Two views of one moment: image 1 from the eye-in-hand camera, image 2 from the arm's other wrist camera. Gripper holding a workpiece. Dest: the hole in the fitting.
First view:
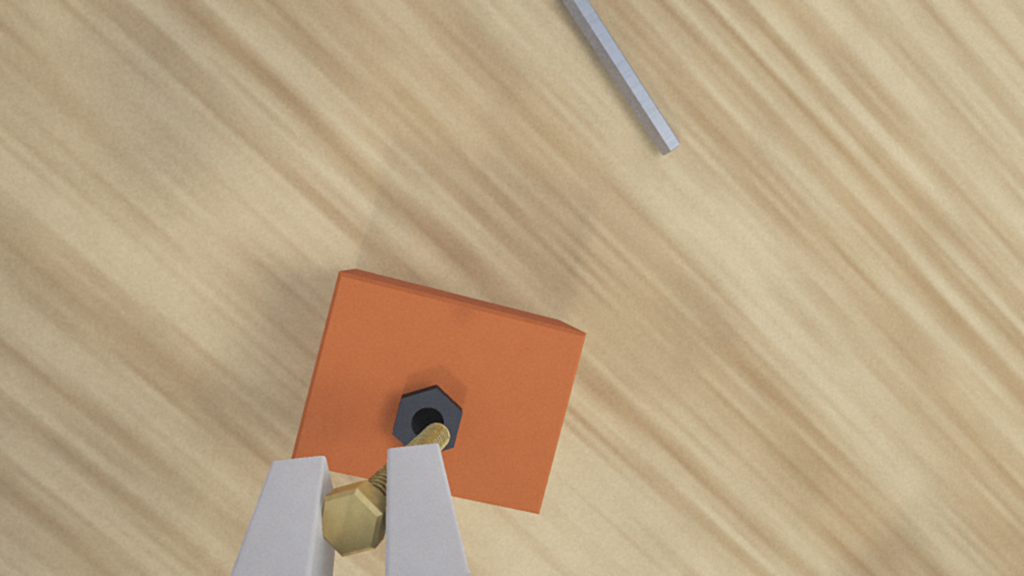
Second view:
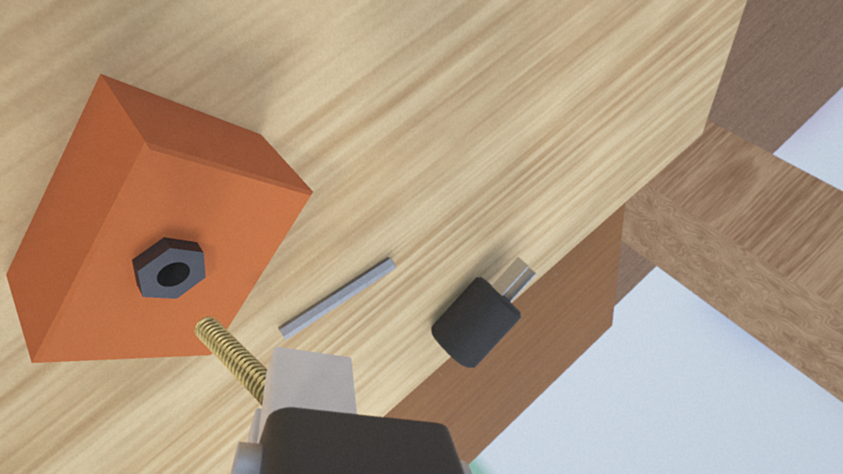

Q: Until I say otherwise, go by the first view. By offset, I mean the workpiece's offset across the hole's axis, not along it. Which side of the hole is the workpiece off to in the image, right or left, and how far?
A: Right, 2 mm
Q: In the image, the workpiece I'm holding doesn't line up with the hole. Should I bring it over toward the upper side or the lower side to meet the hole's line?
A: lower
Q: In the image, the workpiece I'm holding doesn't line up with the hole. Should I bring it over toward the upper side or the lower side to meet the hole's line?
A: lower
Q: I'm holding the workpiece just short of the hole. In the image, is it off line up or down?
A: up
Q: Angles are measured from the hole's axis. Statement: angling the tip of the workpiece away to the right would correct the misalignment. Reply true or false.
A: false
